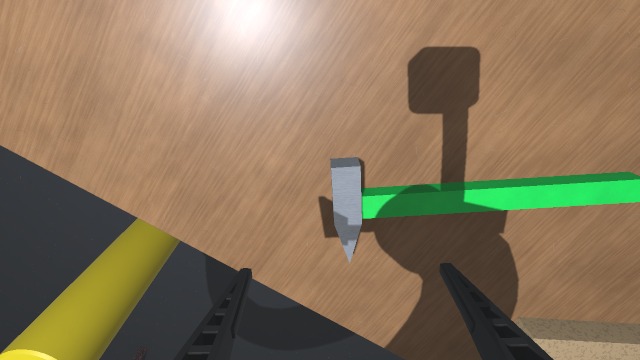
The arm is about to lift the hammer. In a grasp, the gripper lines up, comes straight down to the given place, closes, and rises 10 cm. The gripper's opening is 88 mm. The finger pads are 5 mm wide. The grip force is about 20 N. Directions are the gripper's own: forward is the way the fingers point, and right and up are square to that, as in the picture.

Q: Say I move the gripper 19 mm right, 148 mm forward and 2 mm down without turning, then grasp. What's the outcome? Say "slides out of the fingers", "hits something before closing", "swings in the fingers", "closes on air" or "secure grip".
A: secure grip

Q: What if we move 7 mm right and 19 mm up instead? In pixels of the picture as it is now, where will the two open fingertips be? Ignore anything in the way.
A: (263, 237) and (459, 232)

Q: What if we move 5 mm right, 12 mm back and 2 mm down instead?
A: (258, 292) and (458, 287)

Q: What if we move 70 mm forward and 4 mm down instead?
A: (271, 211) and (404, 208)

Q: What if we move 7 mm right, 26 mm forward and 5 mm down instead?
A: (273, 251) and (435, 247)

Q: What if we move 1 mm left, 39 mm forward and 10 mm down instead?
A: (263, 245) and (414, 241)

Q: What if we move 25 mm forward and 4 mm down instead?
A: (261, 250) and (423, 245)

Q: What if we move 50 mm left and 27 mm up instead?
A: (133, 225) and (332, 220)
